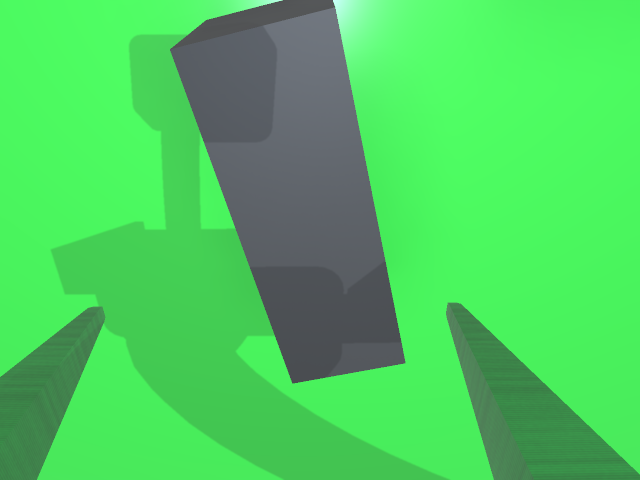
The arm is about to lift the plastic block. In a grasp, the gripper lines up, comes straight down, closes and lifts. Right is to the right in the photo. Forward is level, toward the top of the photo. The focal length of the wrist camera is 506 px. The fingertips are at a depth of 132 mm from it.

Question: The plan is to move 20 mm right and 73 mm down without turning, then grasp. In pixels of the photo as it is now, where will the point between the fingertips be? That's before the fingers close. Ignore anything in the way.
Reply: (340, 189)

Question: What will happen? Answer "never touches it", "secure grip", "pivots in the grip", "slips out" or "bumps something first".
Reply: secure grip

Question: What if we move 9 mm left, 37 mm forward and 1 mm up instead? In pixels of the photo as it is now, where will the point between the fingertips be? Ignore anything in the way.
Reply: (225, 184)

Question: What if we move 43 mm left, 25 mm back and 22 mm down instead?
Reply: (148, 330)
